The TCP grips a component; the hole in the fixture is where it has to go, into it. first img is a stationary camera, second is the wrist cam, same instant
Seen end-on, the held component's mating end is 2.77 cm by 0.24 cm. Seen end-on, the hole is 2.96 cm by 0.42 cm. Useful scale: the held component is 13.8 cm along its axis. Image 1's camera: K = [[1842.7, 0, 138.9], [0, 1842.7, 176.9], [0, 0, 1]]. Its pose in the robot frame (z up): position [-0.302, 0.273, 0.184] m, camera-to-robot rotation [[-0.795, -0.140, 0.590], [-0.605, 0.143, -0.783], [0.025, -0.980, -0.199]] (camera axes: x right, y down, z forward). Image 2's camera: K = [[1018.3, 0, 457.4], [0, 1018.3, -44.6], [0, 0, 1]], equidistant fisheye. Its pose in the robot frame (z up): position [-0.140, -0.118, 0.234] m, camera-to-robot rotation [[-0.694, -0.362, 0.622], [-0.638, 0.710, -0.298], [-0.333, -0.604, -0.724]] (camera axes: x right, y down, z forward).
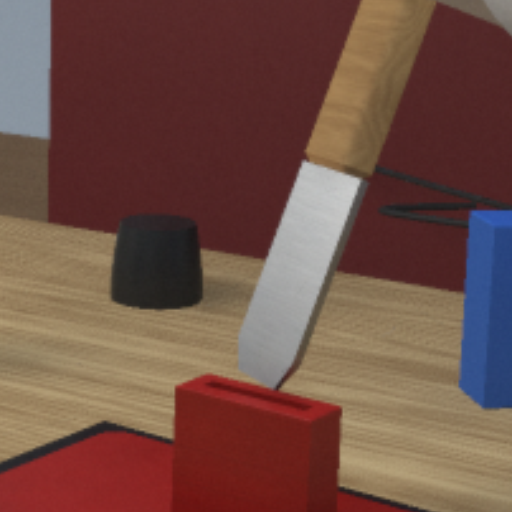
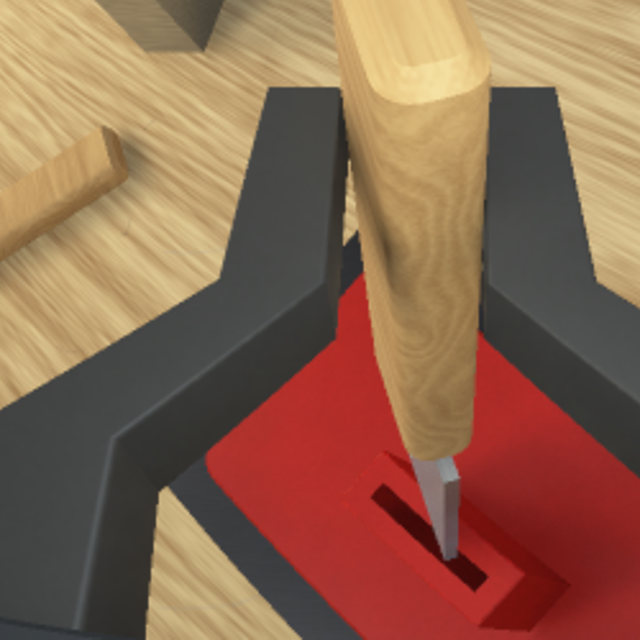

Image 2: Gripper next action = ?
Tilt the component's tail end 15° down in the image and 16° away from the camera, pivoting on its tip. Turn it 28° counterclockwise, as seen from its tail end. Shift the component 6.2 mm down in the image and 1.4 mm toward the camera. Then guide it straight in.
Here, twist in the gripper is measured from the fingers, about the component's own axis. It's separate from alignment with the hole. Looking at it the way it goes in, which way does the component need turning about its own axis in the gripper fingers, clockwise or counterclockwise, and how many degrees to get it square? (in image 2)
17° clockwise
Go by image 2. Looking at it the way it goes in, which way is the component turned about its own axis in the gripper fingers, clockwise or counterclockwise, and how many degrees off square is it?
17° counterclockwise
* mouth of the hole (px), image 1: [257, 395]
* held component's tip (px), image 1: [257, 380]
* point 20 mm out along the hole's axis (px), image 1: [260, 315]
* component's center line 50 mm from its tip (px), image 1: [328, 189]
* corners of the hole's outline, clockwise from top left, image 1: [202, 384], [212, 380], [313, 406], [304, 410]
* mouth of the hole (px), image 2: [427, 536]
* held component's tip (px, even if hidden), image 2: [428, 504]
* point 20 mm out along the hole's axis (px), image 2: [386, 522]
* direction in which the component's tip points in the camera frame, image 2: [-0.01, 0.74, 0.67]
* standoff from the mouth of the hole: 1.8 mm
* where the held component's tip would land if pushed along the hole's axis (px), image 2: [432, 505]
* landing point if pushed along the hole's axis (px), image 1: [257, 387]
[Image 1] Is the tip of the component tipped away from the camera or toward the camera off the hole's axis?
toward
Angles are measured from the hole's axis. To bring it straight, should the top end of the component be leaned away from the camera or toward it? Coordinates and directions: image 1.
Lean it 12 degrees toward the camera.
